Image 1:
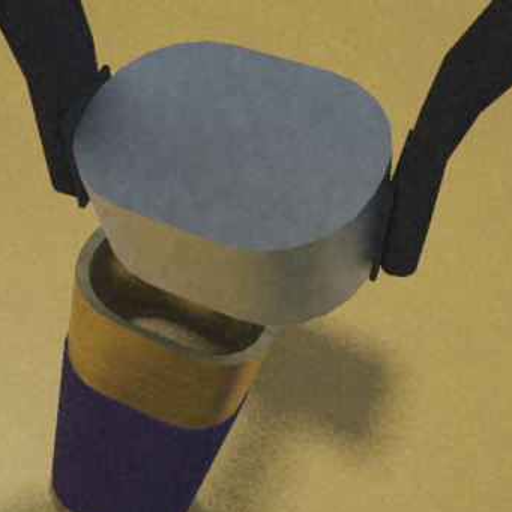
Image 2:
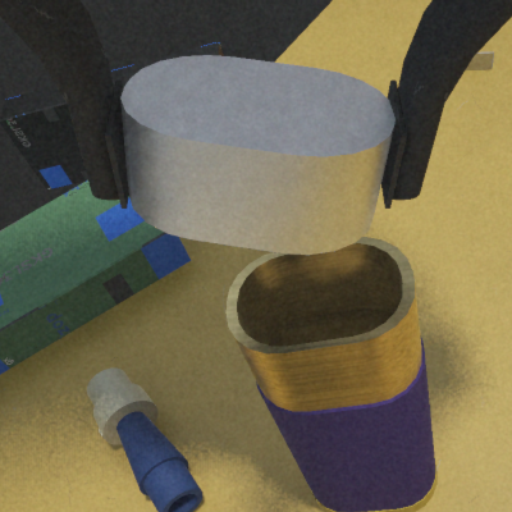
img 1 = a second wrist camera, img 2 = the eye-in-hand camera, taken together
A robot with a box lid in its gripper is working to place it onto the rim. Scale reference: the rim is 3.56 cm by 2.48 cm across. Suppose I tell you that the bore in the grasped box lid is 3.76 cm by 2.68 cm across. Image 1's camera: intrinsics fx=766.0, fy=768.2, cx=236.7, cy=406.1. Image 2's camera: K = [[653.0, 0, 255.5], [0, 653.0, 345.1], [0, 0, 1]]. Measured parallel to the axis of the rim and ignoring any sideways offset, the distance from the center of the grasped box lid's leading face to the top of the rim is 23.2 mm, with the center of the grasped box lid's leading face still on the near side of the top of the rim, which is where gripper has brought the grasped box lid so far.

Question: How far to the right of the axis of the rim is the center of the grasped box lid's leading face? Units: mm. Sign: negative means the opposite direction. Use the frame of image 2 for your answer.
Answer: -5.3

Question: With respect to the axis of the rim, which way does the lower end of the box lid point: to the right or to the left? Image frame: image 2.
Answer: left

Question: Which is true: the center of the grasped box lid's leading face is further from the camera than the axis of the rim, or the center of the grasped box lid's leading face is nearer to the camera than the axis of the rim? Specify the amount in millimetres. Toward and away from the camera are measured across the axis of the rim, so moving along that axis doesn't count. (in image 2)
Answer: 4.8 mm further

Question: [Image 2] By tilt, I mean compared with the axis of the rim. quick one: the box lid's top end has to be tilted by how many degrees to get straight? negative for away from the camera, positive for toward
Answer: +7°

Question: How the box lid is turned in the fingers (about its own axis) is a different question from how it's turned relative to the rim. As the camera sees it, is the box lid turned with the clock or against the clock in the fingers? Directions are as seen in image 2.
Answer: with

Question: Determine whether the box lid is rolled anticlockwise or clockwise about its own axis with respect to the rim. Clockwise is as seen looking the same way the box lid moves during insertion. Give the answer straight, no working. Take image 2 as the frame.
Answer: clockwise

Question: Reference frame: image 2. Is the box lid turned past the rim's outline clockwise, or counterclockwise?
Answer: clockwise

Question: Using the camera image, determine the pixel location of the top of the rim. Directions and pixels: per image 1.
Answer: [181, 287]

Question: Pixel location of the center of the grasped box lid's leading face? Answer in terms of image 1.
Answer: [243, 222]

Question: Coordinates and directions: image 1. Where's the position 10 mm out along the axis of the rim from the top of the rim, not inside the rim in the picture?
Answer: [193, 248]

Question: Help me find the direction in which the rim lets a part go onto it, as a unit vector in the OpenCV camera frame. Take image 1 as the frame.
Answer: [-0.25, 0.48, 0.84]

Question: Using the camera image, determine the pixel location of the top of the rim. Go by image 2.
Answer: [317, 293]

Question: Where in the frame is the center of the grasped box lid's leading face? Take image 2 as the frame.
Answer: [252, 196]

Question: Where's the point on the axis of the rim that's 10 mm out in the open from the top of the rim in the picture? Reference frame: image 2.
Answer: [306, 258]

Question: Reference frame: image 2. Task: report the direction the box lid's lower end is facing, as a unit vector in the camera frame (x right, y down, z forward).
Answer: [-0.07, 0.70, 0.71]

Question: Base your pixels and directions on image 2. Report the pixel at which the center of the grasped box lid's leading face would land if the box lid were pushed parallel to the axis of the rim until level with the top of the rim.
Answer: [284, 283]

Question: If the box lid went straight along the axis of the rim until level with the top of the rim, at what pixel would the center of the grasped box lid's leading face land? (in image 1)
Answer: [207, 317]
